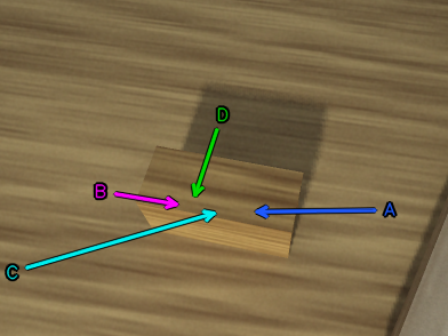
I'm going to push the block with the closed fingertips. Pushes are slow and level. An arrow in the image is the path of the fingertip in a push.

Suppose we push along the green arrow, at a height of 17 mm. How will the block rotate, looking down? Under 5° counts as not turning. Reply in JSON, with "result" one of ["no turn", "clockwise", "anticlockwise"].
{"result": "anticlockwise"}
